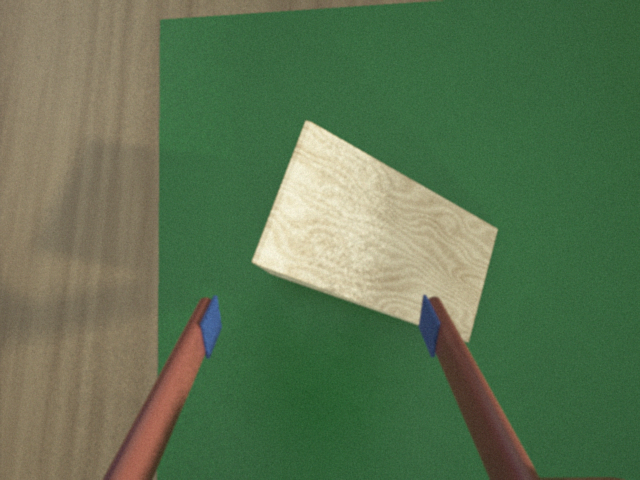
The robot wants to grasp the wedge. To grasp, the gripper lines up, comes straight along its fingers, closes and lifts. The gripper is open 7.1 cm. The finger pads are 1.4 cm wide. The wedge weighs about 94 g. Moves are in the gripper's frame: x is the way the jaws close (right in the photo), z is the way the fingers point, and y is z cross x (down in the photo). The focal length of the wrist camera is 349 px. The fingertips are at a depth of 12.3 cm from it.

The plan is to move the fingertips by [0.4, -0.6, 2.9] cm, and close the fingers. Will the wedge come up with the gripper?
No

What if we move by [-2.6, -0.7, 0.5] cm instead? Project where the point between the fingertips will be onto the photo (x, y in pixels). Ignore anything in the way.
[248, 287]

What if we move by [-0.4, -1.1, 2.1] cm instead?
[310, 257]
